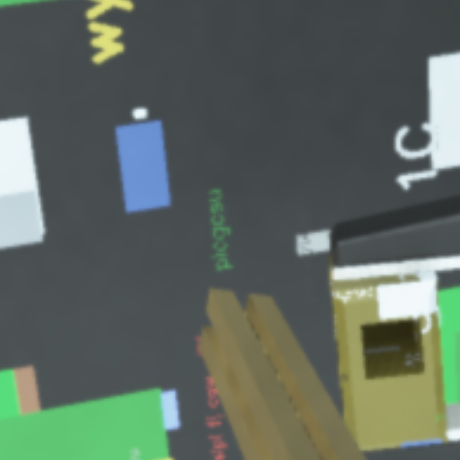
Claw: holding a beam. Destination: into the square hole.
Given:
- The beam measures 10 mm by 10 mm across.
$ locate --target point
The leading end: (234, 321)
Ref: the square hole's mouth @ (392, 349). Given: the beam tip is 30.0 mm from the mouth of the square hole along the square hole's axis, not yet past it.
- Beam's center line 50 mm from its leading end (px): (299, 452)
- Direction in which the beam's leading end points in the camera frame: [-0.17, -0.41, 0.89]
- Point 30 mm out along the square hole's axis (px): (407, 417)
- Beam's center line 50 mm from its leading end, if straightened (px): (229, 459)
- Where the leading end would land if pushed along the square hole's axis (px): (237, 262)
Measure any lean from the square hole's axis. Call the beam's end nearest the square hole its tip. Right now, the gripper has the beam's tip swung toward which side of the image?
Left
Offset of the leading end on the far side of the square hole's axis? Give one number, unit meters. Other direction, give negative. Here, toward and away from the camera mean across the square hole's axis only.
-0.0198
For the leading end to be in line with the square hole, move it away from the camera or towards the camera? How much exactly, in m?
Away, 0.0198 m
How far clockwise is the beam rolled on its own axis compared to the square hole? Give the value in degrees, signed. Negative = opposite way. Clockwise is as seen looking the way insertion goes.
18.1
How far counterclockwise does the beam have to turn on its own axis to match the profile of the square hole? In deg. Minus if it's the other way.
18.1
